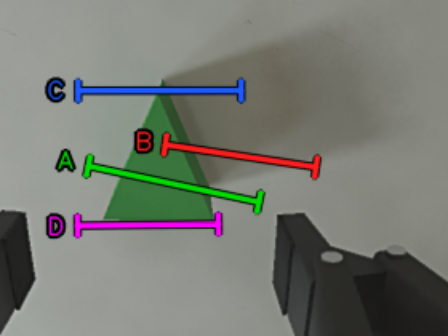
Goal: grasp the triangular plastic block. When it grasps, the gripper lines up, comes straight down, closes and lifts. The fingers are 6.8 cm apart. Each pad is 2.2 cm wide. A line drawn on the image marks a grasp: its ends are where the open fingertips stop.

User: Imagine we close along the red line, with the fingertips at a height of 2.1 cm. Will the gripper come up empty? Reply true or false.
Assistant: true
